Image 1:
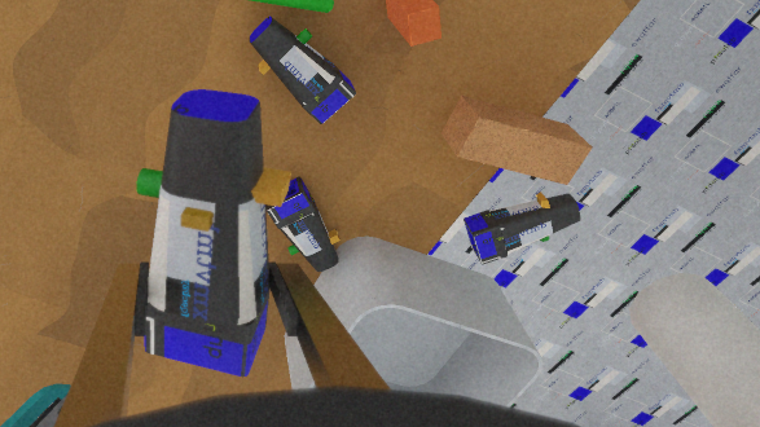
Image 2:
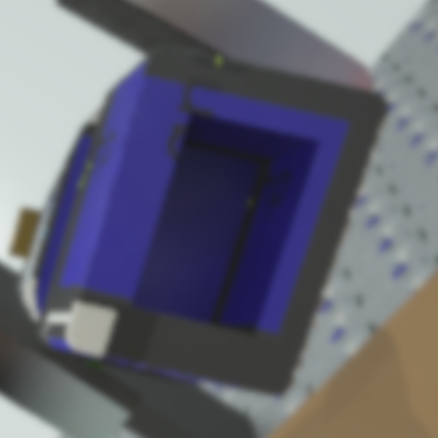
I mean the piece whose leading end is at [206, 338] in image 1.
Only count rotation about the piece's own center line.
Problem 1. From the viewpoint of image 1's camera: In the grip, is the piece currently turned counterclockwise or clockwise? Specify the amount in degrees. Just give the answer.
Clockwise, 20 degrees
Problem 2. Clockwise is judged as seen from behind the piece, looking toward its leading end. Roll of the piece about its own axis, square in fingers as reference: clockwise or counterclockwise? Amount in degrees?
Clockwise, 20 degrees
